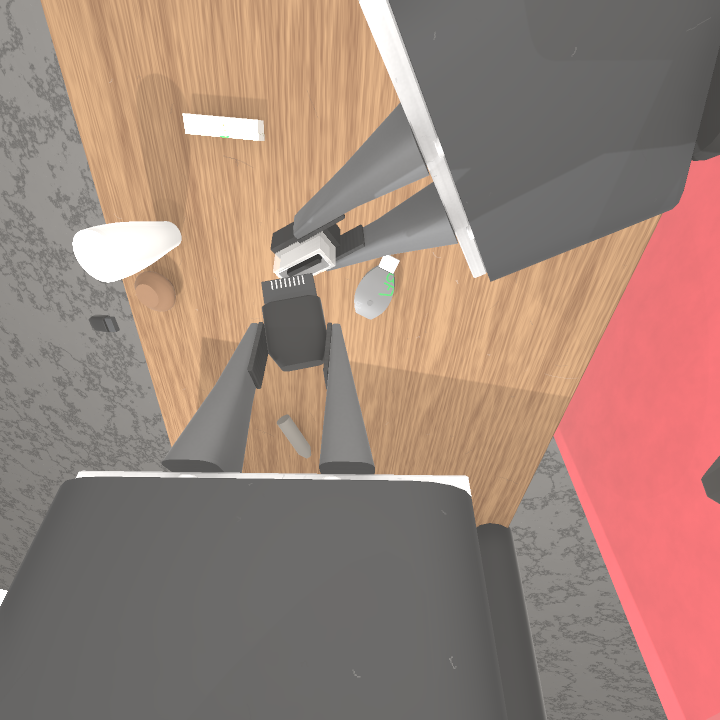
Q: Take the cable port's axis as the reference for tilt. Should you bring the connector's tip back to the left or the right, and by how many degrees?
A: The right, 13°
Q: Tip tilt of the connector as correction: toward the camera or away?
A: As correction, the tip should be tilted 15° away from the camera.
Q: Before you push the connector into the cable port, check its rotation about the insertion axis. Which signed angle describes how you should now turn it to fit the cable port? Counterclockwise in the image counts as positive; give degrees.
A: +28°
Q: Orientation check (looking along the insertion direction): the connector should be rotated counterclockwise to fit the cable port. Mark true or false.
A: True
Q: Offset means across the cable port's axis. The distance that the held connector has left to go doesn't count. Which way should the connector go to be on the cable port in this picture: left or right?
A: right
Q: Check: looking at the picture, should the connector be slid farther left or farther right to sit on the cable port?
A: Farther right
